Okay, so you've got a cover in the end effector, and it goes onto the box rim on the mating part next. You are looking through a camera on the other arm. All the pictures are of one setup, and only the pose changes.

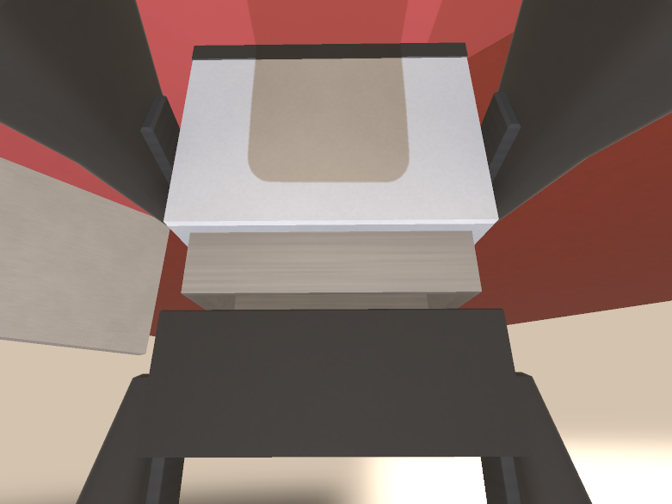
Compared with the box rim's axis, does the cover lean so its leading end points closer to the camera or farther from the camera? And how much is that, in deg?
0.0°
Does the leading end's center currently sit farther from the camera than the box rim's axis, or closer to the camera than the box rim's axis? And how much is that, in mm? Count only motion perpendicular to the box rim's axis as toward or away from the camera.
0 mm
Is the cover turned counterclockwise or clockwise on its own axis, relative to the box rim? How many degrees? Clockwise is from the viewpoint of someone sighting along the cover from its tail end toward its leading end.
0.0°

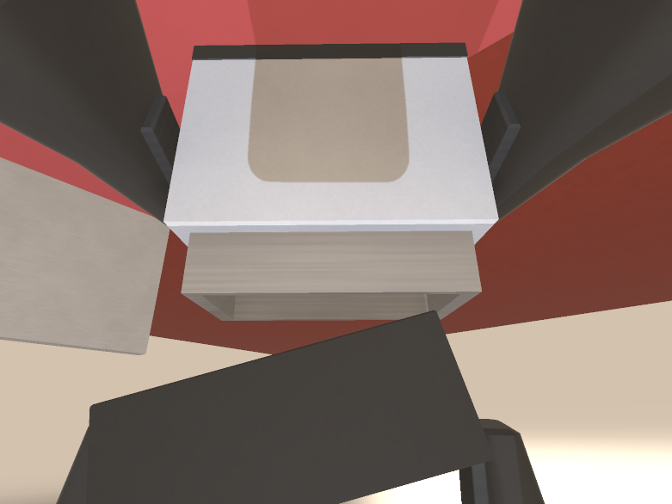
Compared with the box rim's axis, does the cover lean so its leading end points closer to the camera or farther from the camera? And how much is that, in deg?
5.8° farther
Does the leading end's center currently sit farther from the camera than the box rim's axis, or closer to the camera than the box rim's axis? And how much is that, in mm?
1 mm farther
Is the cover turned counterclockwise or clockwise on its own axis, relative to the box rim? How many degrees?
4.9° counterclockwise

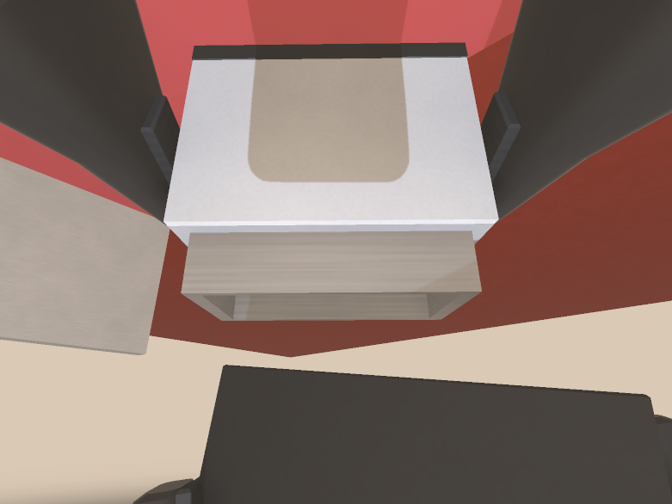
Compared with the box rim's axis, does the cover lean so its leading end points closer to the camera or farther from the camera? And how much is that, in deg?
1.8° farther
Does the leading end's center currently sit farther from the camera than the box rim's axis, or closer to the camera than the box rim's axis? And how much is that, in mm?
9 mm closer
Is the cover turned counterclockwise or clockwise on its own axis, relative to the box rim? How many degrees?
30.2° counterclockwise

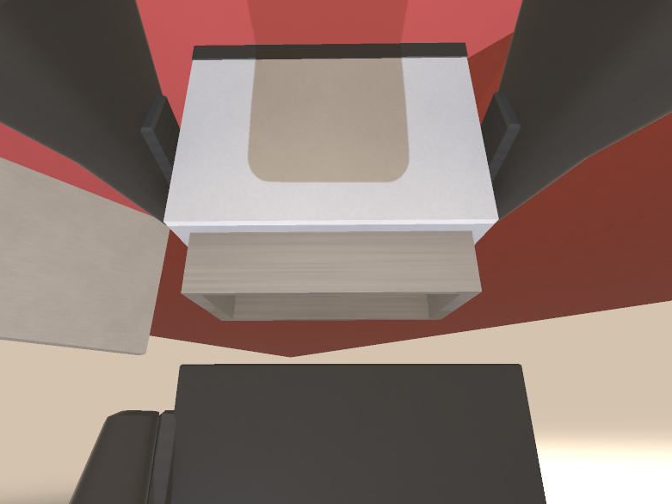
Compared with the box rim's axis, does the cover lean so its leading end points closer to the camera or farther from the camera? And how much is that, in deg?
1.9° closer
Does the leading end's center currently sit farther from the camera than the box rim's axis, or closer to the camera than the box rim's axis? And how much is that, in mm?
2 mm farther
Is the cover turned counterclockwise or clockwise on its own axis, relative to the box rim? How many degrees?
10.9° clockwise

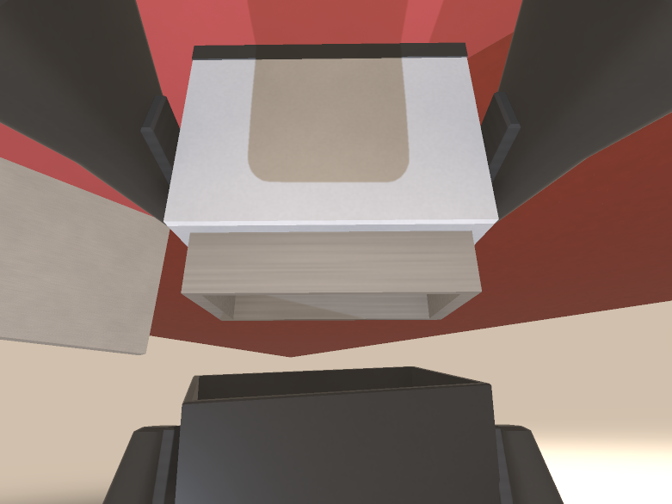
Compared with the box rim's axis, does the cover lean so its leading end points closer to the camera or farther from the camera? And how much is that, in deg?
10.4° closer
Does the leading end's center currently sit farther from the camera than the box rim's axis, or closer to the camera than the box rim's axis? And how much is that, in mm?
8 mm farther
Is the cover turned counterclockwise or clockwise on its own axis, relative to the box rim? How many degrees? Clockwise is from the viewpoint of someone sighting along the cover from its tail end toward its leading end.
17.2° clockwise

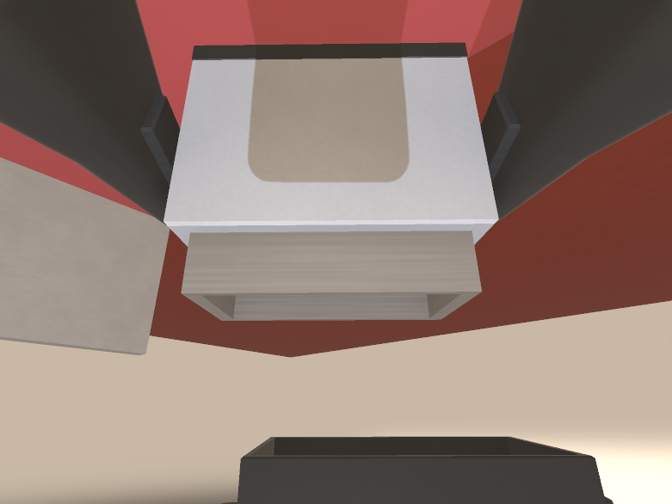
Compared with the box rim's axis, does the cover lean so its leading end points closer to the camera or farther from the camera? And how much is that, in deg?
0.0°
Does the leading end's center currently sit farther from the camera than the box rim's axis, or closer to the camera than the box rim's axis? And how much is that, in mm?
9 mm farther
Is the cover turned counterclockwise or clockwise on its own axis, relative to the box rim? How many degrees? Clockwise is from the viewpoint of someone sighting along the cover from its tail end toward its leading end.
0.0°
